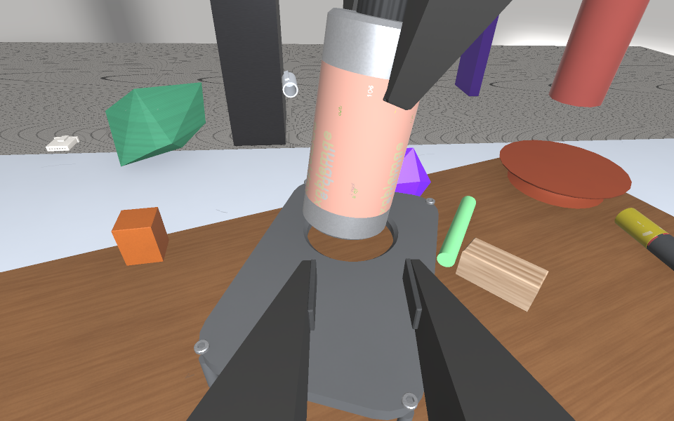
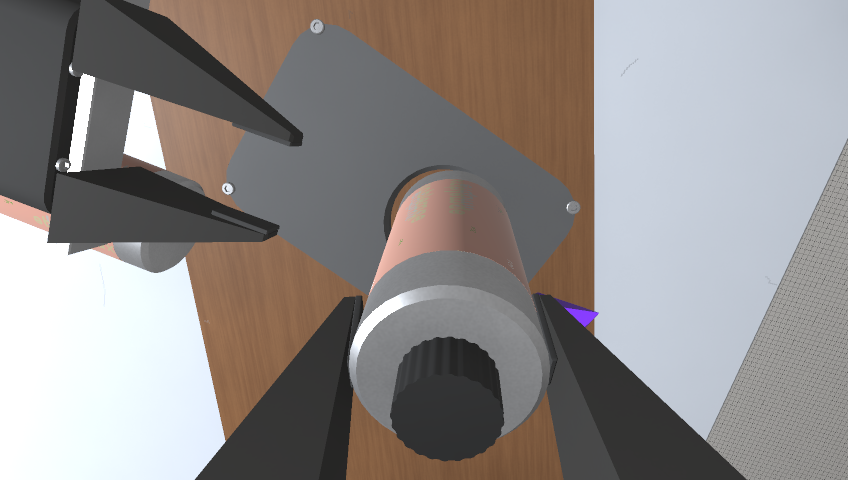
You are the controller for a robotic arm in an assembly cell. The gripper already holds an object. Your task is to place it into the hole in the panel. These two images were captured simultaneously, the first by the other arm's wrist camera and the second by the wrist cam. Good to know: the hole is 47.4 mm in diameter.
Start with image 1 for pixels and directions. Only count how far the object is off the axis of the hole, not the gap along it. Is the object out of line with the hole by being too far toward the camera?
No
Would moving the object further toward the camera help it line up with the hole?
Yes
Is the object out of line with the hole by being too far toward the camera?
No
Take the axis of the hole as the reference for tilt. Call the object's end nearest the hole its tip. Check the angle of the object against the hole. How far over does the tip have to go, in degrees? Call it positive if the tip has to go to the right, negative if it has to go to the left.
+7.6°
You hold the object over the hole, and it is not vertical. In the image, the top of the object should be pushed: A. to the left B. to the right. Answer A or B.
A
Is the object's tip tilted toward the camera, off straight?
Yes.
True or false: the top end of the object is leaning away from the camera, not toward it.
True
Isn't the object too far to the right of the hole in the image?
No
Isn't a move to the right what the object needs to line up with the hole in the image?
Yes
